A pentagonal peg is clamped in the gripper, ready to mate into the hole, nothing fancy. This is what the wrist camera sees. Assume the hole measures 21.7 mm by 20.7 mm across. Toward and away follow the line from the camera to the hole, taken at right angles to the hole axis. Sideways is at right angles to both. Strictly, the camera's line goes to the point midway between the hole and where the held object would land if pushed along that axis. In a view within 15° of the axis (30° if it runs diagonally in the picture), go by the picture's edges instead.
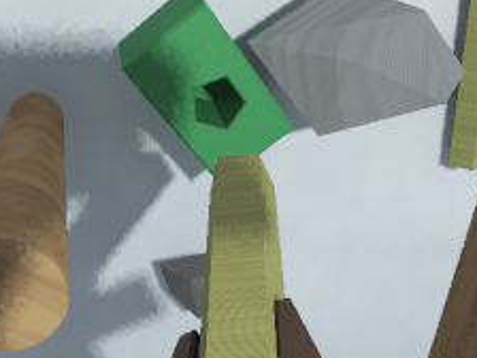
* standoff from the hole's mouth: 65.9 mm
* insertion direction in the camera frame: [-0.19, -0.54, 0.82]
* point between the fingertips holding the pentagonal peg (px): x=237, y=320
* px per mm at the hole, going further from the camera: 2.4
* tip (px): x=240, y=180
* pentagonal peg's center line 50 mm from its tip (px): x=241, y=274
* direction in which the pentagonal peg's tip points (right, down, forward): [0.00, -0.60, 0.80]
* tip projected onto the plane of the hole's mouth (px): x=209, y=112
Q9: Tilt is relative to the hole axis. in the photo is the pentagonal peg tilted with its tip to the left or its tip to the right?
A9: right
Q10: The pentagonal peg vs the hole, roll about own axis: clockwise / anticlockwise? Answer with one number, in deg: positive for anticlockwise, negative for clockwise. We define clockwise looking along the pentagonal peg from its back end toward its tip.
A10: -11
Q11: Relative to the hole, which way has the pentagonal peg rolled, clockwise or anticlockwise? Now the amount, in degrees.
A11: clockwise, 11 degrees
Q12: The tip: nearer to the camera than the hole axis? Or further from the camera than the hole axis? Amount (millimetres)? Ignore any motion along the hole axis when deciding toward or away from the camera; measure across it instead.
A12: further, 1.3 mm
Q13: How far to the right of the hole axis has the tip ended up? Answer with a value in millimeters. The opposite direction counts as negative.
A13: -4.4
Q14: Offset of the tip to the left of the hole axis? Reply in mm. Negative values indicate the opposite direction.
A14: 4.4
